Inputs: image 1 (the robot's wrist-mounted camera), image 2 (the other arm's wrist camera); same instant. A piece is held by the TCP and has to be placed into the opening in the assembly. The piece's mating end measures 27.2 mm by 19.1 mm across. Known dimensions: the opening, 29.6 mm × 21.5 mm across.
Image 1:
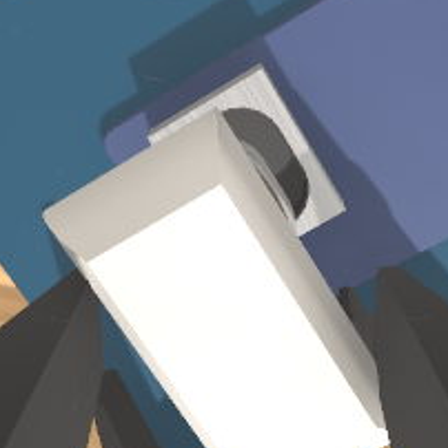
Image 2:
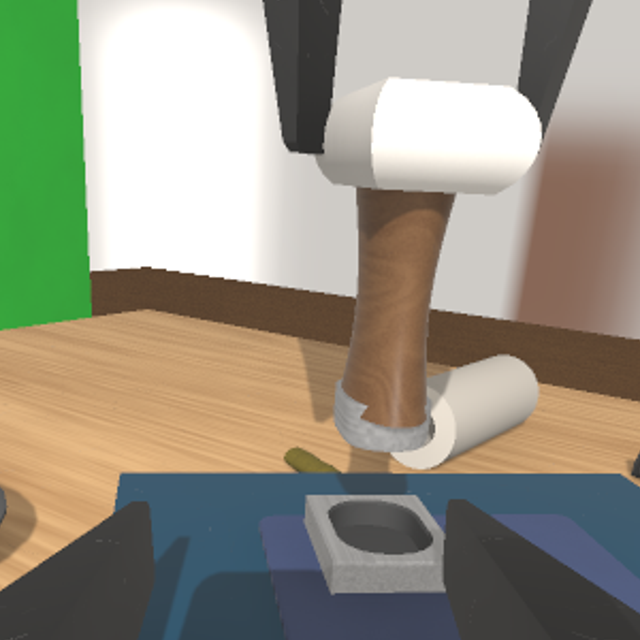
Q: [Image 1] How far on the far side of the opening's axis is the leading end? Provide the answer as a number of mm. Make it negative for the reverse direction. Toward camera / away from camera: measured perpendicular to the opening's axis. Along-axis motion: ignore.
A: -0.8

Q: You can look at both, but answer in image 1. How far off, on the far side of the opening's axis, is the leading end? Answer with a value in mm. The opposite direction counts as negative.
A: -0.8

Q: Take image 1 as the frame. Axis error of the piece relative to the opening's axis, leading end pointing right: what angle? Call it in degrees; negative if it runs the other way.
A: 0

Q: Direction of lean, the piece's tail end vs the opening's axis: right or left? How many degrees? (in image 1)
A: 0°

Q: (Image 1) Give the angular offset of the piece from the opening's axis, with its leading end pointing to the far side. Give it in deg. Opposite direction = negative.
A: 0

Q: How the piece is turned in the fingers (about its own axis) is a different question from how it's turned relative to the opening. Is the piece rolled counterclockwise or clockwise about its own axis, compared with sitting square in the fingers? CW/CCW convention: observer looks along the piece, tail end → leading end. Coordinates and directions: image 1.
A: Counterclockwise
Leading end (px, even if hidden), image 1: (235, 201)
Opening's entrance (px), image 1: (247, 174)
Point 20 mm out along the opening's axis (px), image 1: (248, 200)
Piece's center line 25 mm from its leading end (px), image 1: (235, 241)
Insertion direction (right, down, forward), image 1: [0.02, -0.37, 0.93]
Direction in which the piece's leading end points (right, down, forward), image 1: [0.02, -0.37, 0.93]
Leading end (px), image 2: (378, 433)
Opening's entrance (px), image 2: (378, 525)
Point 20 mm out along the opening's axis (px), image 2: (387, 446)
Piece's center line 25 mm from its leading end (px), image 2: (389, 323)
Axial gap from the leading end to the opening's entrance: 22.4 mm
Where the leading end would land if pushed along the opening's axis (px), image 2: (368, 521)
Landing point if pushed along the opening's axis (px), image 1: (235, 171)
